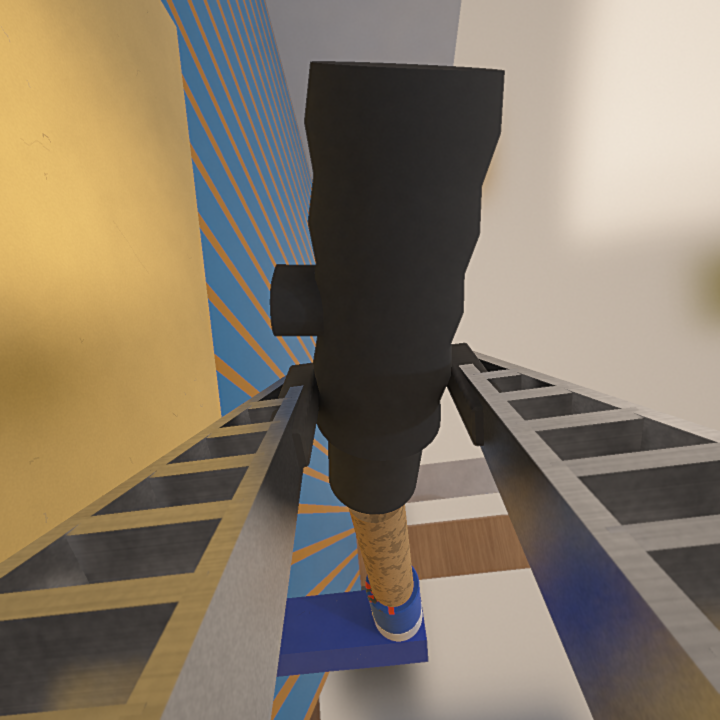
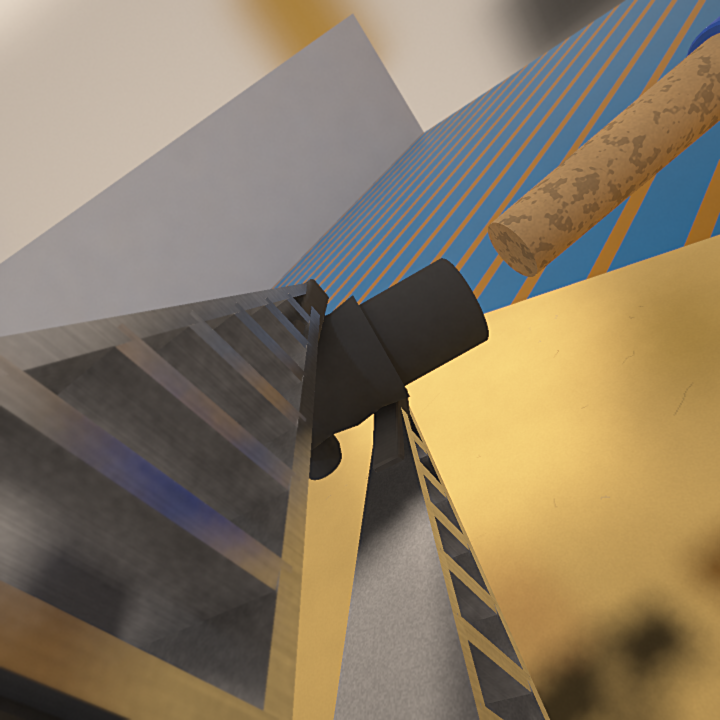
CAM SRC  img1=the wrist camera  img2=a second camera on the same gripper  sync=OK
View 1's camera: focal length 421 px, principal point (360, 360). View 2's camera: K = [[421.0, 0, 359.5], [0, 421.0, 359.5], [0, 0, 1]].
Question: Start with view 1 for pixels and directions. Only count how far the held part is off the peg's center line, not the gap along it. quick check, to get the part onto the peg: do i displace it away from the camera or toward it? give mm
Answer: away from the camera, 5.3 mm

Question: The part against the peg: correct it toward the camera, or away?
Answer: away

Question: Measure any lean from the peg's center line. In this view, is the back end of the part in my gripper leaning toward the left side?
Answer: No

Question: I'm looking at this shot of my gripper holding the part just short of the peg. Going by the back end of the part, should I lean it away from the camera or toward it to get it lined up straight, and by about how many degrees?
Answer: Toward the camera, 4.4°
